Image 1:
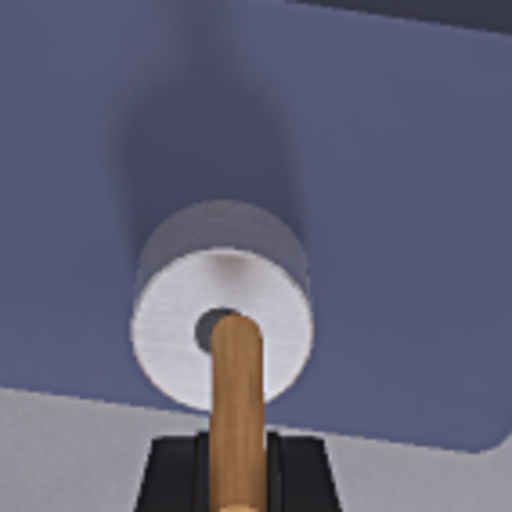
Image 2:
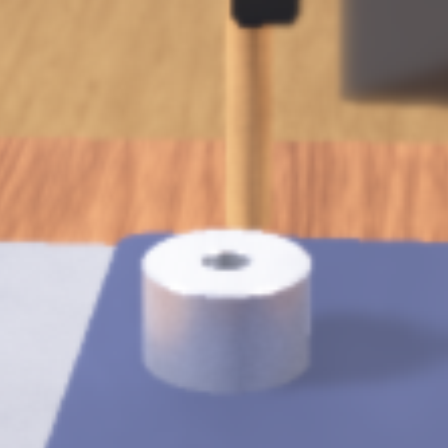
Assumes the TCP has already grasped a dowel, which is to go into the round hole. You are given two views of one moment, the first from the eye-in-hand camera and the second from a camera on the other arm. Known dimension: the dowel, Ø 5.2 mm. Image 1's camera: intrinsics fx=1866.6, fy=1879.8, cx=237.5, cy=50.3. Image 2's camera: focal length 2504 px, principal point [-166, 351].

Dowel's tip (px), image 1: [236, 337]
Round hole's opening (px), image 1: [222, 333]
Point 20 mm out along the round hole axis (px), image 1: [220, 435]
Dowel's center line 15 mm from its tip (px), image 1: [237, 415]
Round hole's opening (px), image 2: [226, 260]
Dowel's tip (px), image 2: [249, 222]
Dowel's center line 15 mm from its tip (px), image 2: [249, 97]
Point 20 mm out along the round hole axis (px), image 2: [227, 95]
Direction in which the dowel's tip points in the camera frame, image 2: [0.07, 0.91, 0.42]
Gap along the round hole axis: 5.2 mm
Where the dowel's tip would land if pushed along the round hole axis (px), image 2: [248, 264]
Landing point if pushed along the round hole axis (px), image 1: [236, 313]
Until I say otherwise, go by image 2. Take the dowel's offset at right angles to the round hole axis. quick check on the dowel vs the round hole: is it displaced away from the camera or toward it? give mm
toward the camera, 1.4 mm
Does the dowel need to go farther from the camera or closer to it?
Farther from the camera, by 1.4 mm.
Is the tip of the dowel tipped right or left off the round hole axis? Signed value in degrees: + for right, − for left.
0
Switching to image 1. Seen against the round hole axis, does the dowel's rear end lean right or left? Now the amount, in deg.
0°
